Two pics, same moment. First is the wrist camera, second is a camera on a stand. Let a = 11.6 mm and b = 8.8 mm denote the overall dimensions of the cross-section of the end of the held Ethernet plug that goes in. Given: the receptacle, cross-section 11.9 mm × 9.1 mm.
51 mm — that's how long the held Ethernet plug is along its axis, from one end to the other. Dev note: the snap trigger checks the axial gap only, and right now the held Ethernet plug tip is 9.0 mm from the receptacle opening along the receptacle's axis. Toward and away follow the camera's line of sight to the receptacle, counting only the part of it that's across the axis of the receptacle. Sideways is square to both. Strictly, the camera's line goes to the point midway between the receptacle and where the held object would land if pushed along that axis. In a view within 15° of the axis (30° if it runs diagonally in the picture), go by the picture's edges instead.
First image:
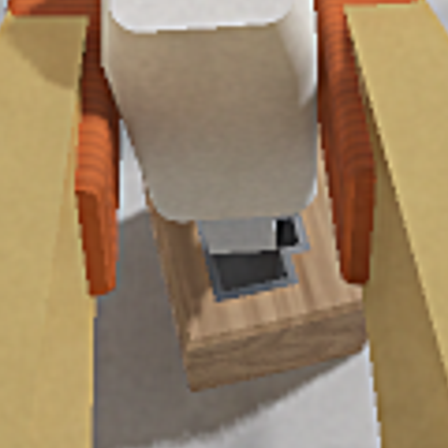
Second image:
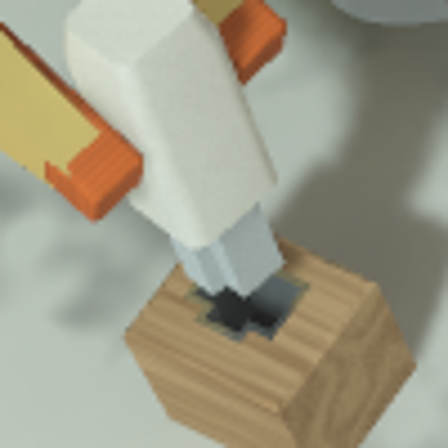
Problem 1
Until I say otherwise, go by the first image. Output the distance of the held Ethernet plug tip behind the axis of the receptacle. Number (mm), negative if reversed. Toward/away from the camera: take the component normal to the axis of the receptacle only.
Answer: 0.7
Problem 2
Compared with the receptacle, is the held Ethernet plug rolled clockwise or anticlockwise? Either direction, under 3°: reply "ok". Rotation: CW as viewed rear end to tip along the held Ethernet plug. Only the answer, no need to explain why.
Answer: clockwise
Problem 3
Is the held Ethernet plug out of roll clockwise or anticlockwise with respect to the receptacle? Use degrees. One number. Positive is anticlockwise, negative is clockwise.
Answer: -11
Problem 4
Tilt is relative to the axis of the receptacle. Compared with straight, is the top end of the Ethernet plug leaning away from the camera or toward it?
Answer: Toward
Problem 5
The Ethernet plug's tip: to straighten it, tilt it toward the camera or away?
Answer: Toward, by 2°.
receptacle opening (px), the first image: [241, 233]
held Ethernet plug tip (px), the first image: [240, 198]
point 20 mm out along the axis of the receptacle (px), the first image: [243, 164]
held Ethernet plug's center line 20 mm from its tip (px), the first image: [228, 125]
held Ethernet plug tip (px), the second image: [233, 257]
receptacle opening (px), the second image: [247, 291]
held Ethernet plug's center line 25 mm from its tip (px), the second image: [184, 142]
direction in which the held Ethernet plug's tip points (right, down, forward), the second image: [0.05, 0.60, 0.80]
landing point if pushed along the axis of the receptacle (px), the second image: [252, 293]
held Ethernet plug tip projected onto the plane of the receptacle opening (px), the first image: [239, 227]
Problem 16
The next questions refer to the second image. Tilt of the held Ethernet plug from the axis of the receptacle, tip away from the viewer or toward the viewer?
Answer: toward
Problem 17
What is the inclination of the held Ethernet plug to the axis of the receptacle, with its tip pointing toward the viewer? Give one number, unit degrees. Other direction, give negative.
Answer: 3
